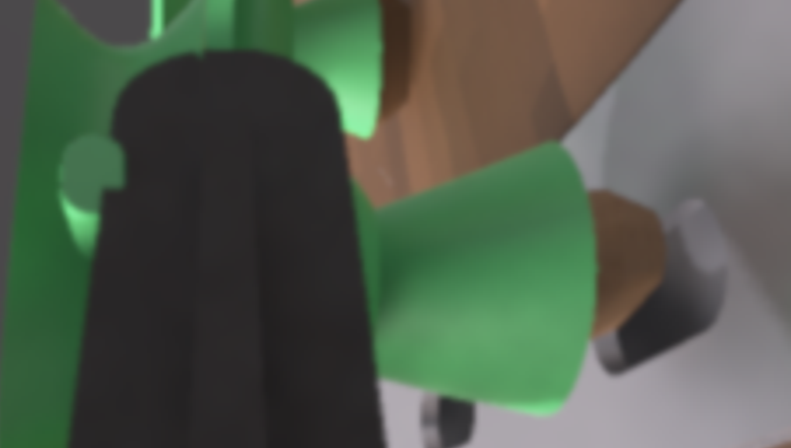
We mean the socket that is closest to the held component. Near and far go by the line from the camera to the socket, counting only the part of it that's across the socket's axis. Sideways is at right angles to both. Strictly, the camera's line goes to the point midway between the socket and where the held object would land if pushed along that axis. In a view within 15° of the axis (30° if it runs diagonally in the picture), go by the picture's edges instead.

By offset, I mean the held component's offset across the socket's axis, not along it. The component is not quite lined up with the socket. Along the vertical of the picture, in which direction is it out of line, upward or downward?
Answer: Upward
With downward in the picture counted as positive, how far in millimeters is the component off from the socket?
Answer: -2.1 mm
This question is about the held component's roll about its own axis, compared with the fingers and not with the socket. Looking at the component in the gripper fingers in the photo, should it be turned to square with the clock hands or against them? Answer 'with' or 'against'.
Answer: against
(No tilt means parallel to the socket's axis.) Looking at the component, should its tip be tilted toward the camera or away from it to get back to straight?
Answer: away
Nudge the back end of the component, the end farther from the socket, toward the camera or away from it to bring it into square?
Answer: Toward the camera
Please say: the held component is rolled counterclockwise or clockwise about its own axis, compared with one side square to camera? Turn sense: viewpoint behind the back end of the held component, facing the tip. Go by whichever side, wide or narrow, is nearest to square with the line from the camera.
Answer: Counterclockwise
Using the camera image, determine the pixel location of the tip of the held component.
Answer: [629, 273]
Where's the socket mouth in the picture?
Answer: [650, 295]
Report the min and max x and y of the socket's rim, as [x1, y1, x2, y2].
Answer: [589, 199, 726, 376]
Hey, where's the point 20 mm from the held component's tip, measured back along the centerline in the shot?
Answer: [397, 293]
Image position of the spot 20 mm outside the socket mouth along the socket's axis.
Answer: [425, 316]
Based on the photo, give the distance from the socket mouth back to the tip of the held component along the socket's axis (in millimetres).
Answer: 2.2
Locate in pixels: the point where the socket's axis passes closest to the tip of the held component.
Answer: [627, 298]
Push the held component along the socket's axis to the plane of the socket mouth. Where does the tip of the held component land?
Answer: [652, 271]
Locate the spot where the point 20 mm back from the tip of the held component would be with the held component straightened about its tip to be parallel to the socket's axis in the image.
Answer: [401, 292]
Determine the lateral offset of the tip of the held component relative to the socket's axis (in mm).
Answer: 2.3
